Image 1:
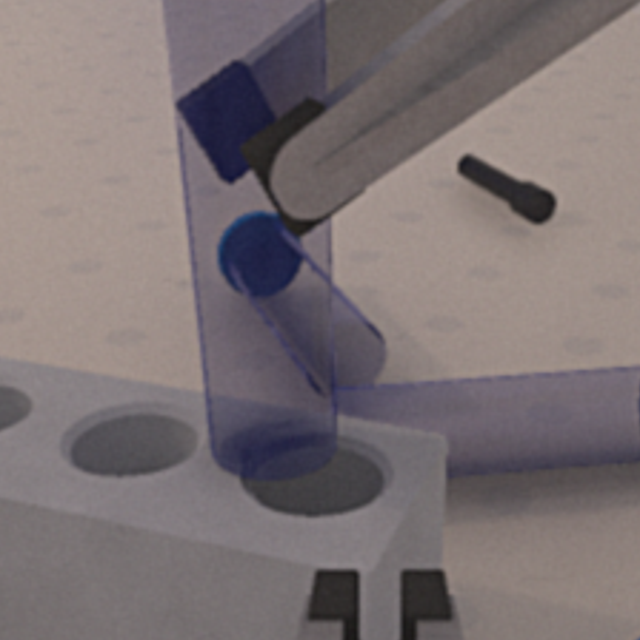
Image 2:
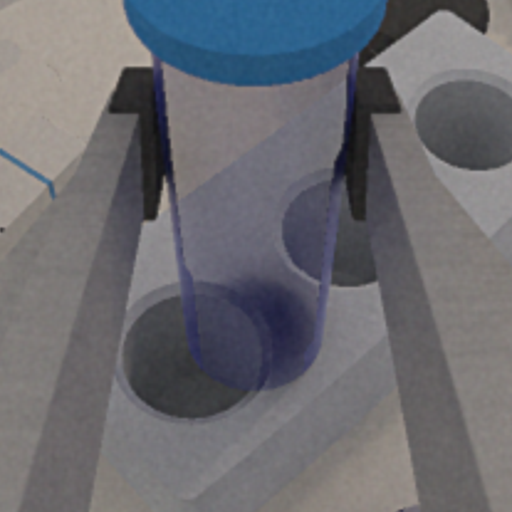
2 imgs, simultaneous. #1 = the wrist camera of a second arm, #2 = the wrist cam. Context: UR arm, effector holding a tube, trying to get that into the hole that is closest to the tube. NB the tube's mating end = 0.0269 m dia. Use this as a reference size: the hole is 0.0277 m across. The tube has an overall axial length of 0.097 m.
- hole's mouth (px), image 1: (317, 473)
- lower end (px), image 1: (274, 449)
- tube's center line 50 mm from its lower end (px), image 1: (259, 223)
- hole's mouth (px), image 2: (191, 350)
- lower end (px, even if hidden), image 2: (254, 331)
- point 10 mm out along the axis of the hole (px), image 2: (188, 327)
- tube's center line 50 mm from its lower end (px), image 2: (254, 187)
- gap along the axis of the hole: 0.1 mm
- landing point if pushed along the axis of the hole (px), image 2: (254, 331)
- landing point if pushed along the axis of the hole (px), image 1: (274, 450)
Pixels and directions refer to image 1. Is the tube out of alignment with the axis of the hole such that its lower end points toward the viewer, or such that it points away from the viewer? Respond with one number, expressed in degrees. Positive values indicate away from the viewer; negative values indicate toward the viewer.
0.0
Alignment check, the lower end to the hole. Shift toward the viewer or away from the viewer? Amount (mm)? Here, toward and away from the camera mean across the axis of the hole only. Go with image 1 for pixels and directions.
toward, 9.8 mm
